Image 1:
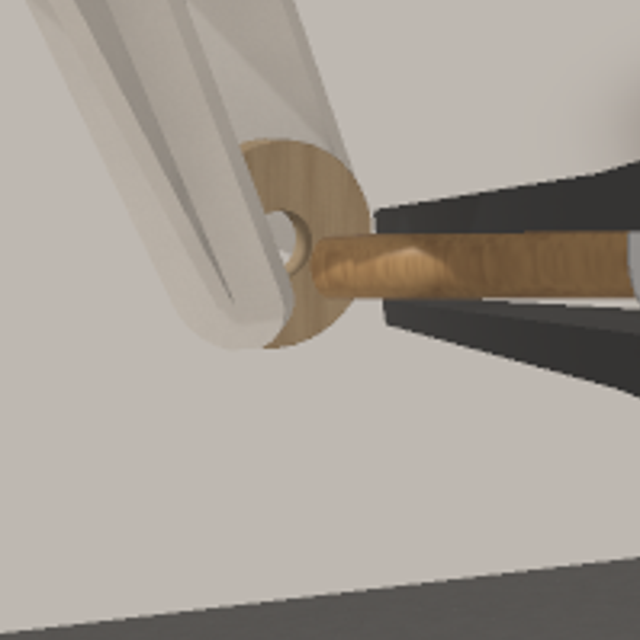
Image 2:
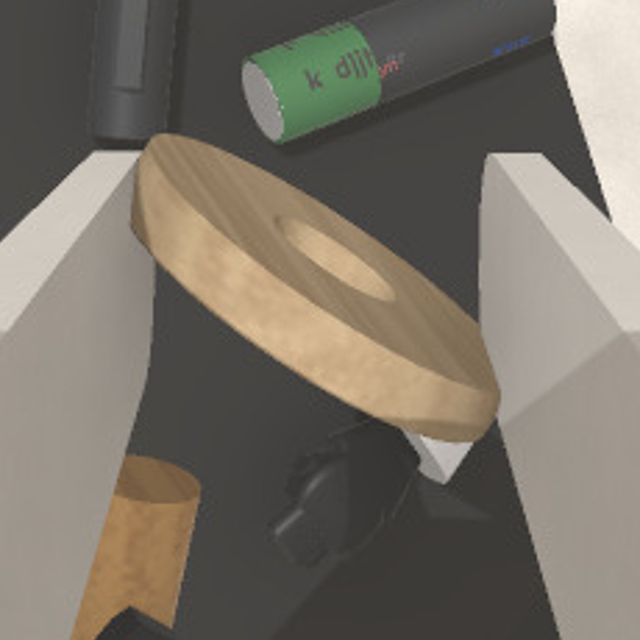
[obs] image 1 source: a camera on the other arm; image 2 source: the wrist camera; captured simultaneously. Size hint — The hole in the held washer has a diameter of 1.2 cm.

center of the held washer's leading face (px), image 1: x=280, y=245
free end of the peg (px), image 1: x=331, y=267
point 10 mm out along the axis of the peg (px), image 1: x=278, y=269
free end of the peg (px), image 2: x=143, y=478
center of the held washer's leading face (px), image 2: x=301, y=307
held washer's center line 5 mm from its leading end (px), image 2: x=334, y=258
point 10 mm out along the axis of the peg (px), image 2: x=167, y=364
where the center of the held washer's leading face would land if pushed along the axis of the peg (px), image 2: x=259, y=499
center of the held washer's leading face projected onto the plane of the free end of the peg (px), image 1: x=367, y=240

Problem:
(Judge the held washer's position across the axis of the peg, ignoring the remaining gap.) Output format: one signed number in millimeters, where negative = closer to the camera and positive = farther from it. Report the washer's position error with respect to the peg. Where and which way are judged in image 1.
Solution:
9.0

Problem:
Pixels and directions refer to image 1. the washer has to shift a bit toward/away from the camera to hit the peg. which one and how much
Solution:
toward, 9.0 mm

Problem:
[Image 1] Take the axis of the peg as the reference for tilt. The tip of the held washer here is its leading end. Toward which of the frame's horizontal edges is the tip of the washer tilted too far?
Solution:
Toward the bottom edge

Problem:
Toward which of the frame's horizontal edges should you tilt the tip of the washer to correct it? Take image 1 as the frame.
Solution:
Toward the top edge

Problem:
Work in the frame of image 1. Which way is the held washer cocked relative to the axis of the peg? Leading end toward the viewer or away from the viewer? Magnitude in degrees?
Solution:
toward, 19.1 degrees

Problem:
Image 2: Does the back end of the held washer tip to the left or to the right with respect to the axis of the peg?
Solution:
right
